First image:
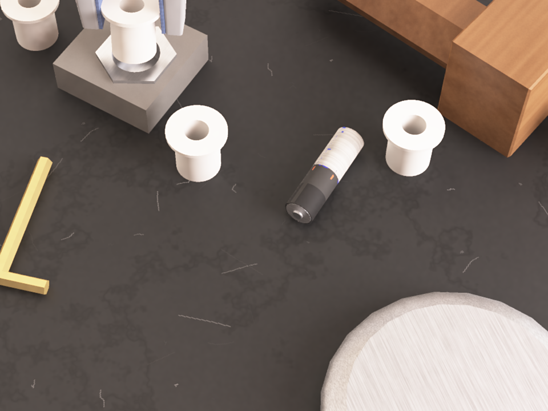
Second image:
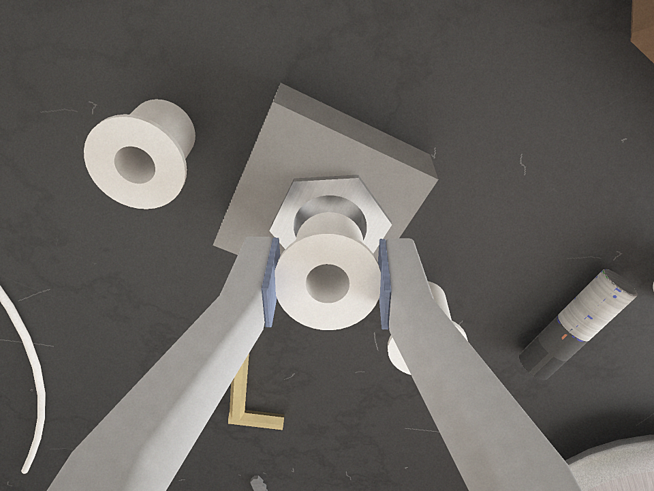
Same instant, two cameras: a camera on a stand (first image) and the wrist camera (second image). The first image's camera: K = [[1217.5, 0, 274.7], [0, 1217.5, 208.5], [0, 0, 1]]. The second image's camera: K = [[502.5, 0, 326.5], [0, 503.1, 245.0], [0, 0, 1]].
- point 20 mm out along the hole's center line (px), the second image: (328, 265)
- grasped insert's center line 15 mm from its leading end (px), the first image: (132, 24)
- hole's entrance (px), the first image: (136, 53)
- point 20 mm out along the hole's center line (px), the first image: (132, 25)
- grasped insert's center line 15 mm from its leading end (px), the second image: (328, 264)
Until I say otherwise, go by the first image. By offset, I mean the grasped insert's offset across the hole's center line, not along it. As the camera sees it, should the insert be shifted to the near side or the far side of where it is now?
the far side
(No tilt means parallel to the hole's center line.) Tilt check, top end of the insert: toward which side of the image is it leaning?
Right
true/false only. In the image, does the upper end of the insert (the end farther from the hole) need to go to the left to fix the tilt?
true
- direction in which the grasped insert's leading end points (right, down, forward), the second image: [0.02, -0.40, 0.92]
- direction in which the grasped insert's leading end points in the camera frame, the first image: [-0.04, 0.68, 0.73]
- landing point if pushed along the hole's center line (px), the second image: (330, 234)
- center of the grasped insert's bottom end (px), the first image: (134, 49)
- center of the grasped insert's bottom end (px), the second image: (329, 244)
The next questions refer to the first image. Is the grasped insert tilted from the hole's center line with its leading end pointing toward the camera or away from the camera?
toward
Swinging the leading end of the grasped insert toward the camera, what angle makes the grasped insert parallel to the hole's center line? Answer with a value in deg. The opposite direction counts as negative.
-10
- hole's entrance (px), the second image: (330, 227)
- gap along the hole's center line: 5.5 mm
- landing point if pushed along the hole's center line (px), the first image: (135, 57)
